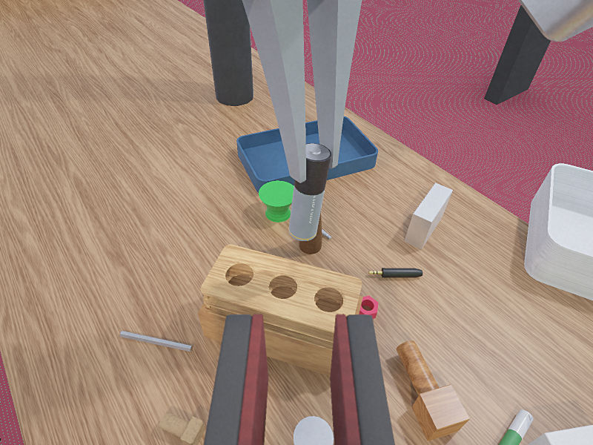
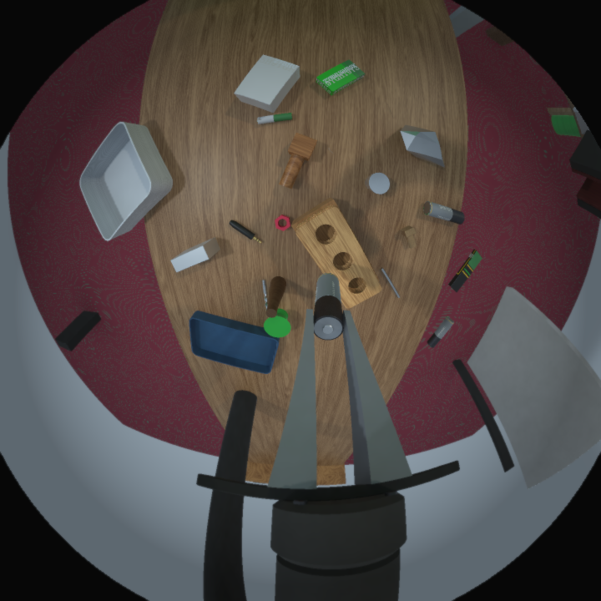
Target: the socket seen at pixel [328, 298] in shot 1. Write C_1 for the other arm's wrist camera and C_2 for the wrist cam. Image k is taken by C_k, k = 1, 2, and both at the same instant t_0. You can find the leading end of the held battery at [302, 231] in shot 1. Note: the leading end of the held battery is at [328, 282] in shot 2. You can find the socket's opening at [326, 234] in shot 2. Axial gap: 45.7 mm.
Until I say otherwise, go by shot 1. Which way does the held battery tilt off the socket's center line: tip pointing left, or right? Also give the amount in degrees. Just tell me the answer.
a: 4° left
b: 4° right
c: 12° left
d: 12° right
a
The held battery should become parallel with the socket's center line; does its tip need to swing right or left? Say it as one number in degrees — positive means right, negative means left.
4
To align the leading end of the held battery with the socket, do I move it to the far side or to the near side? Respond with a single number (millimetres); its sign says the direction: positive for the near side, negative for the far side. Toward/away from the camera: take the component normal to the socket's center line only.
25.9
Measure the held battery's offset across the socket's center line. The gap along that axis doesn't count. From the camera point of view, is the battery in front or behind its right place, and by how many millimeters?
Behind, 25.9 mm
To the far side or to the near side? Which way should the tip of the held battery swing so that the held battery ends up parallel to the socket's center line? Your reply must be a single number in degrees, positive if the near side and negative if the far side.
-3
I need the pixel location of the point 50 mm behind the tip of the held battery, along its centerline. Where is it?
[311, 177]
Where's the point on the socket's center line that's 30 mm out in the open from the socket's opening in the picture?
[332, 275]
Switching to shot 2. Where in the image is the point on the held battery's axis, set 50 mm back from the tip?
[328, 312]
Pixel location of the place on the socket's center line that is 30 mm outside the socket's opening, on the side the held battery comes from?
[328, 241]
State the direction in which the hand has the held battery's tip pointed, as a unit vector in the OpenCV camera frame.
[0.11, -0.51, 0.85]
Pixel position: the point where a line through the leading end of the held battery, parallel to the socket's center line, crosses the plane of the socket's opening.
[324, 265]
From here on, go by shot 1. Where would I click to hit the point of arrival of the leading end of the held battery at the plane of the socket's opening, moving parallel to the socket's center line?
[300, 269]
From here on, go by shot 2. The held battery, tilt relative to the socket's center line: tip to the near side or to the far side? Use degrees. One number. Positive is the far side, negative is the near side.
2
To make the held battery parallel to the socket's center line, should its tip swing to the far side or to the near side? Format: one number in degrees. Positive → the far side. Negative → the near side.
-2
